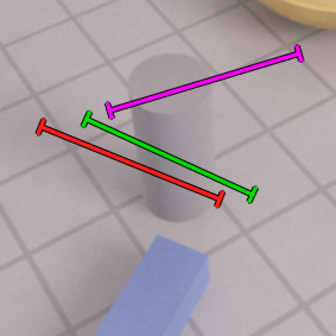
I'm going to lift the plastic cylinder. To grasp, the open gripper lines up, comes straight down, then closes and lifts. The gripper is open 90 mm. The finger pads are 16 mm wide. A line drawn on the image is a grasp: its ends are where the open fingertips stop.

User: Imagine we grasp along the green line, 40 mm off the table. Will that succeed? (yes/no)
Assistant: yes
